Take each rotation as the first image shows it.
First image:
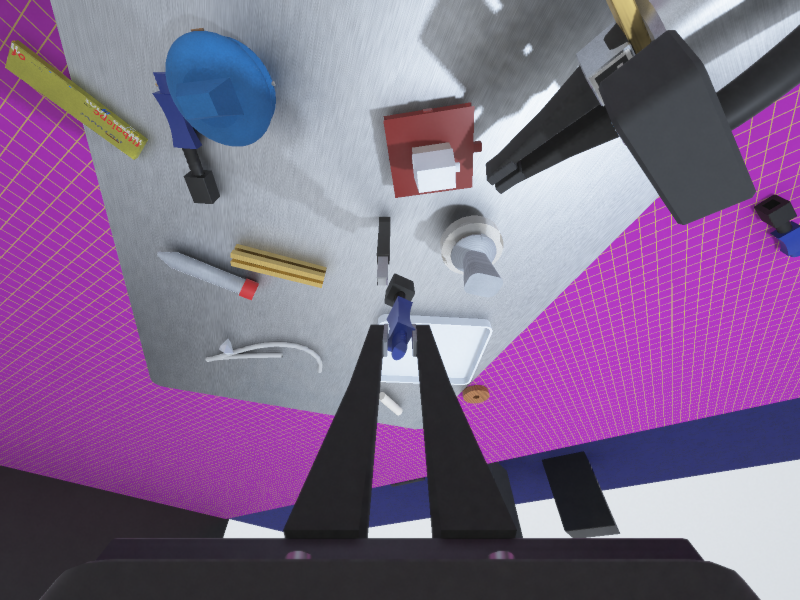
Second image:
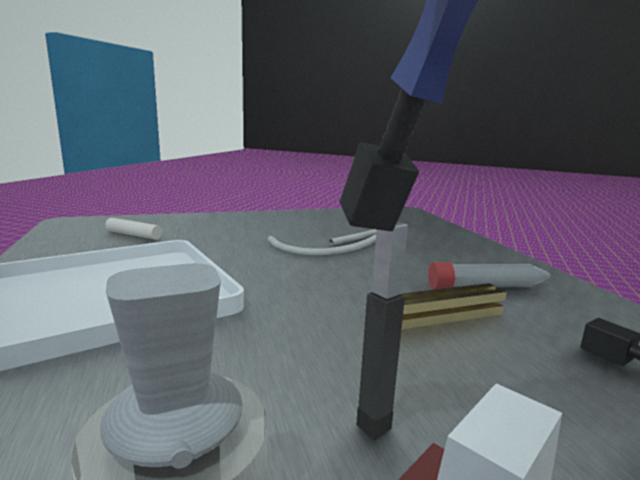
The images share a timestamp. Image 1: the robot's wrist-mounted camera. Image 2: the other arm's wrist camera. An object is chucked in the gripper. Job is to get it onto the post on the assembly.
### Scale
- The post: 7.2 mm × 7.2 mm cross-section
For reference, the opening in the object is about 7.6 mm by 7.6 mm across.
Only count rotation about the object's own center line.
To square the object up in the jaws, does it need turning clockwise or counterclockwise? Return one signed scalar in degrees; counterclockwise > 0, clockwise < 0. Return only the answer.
25.1
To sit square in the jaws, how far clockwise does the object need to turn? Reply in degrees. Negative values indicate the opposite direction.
-25.1
